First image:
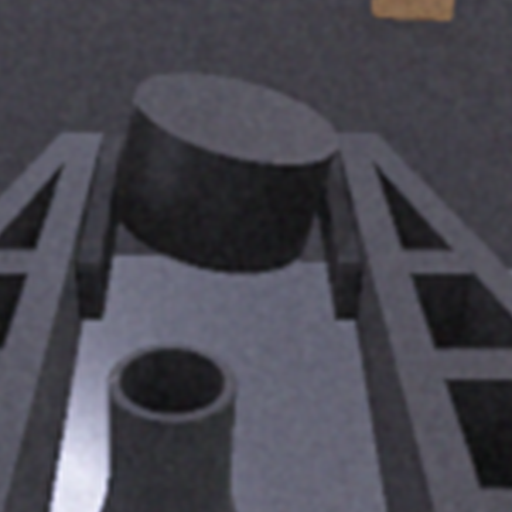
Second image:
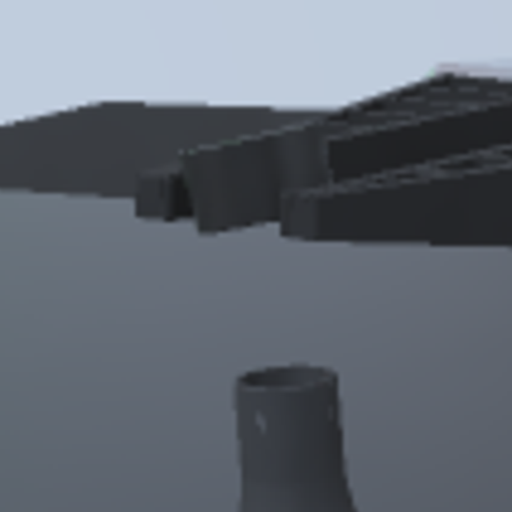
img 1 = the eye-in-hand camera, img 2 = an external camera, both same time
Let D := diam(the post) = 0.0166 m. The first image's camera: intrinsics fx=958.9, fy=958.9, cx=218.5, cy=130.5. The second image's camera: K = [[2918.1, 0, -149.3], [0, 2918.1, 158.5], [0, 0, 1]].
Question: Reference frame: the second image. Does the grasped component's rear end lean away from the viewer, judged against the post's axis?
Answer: yes
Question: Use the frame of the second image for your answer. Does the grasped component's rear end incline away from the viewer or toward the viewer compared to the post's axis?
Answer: away
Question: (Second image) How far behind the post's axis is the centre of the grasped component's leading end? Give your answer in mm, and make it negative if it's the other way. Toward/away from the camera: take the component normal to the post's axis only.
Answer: 5.0
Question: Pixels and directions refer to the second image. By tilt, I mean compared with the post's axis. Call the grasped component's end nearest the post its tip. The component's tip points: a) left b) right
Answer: b
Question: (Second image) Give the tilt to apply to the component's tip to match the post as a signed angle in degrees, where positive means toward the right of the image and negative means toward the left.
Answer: -8.0°
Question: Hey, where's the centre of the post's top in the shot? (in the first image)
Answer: (172, 379)
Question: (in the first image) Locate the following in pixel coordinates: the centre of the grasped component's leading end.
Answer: (209, 220)
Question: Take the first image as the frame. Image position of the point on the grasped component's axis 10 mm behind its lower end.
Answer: (230, 142)
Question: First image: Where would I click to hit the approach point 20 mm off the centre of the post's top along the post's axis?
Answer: (176, 242)
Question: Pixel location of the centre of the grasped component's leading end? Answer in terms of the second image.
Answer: (267, 219)
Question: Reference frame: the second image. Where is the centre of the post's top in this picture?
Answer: (285, 377)
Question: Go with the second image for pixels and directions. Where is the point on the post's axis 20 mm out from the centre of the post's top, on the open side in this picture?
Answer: (274, 255)
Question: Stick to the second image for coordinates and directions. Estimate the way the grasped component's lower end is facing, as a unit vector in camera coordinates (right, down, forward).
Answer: [0.22, 0.97, 0.00]
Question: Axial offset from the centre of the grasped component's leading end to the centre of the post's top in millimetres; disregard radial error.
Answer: 24.9 mm
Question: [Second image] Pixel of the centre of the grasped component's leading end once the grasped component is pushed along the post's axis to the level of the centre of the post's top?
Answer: (280, 370)
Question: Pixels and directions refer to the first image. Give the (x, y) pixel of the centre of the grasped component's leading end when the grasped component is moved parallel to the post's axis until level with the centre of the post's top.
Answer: (201, 397)
